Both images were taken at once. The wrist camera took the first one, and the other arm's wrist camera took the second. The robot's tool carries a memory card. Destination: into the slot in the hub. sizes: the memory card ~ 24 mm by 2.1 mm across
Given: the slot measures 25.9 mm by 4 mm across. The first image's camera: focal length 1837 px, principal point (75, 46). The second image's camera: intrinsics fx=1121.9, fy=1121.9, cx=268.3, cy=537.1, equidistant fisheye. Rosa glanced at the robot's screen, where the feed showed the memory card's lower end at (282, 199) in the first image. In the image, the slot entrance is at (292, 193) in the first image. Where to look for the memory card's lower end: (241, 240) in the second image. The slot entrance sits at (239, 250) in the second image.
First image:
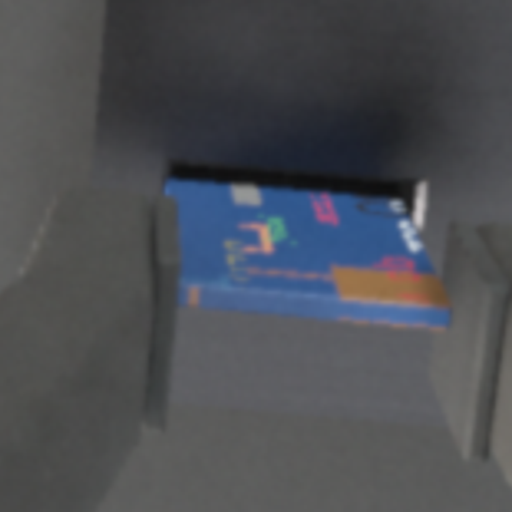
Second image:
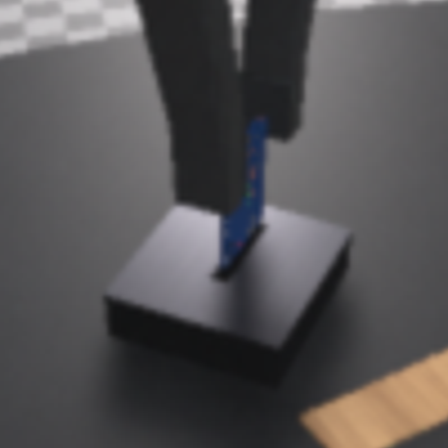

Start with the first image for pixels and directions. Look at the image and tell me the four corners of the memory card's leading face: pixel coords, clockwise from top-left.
(166, 179), (399, 199), (397, 219), (164, 198)
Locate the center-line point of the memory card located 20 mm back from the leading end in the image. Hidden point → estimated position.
(299, 261)
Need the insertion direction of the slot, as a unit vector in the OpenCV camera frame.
[0.03, -0.21, 0.98]
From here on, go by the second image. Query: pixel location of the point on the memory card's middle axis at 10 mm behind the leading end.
(242, 210)
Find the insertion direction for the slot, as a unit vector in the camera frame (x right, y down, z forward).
[-0.03, 0.59, 0.81]
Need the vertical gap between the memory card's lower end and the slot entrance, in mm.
2 mm
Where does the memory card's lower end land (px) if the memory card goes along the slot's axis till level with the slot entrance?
(241, 247)
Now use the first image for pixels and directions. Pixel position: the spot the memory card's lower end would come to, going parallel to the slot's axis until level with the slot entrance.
(280, 192)
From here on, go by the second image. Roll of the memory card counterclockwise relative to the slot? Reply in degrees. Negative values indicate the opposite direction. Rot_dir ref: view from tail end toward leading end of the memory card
0
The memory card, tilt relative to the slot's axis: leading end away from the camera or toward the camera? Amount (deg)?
0°
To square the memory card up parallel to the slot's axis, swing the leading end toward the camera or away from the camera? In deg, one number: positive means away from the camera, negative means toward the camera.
0
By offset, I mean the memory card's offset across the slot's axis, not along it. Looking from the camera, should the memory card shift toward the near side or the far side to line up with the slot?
Near side
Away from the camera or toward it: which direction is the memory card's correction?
Toward the camera.
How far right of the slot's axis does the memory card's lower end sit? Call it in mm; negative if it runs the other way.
1
